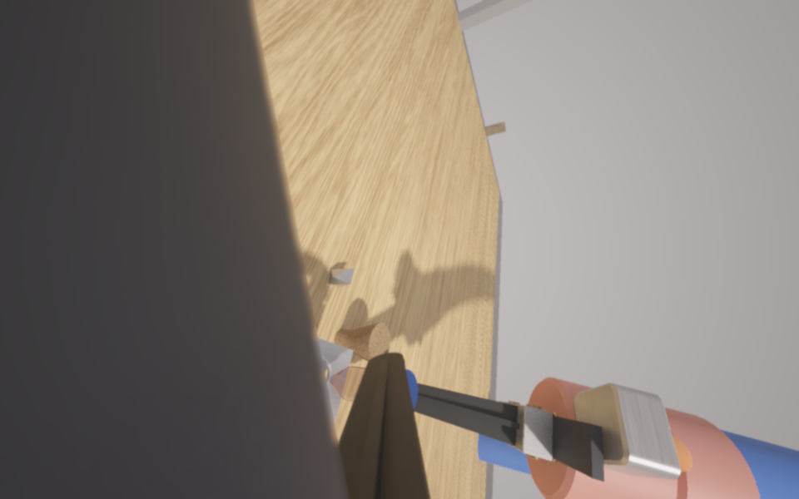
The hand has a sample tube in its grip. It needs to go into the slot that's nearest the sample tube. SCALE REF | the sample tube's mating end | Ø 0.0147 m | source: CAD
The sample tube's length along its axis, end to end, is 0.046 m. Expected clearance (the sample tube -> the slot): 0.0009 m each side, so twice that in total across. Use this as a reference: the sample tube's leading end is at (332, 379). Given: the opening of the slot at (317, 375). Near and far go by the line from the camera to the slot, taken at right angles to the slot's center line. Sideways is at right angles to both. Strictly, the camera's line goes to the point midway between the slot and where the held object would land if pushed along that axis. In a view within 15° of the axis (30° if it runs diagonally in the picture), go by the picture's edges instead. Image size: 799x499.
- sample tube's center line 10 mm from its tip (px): (345, 381)
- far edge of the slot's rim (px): (329, 377)
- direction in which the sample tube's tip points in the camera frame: [-0.78, 0.16, 0.61]
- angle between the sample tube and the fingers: 53 degrees
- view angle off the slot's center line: 38 degrees
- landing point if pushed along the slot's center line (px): (318, 376)
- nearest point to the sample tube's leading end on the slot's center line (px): (331, 378)
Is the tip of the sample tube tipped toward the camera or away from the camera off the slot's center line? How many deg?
0 degrees
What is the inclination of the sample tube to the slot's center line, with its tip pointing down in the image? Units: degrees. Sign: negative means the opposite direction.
0
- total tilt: 0 degrees
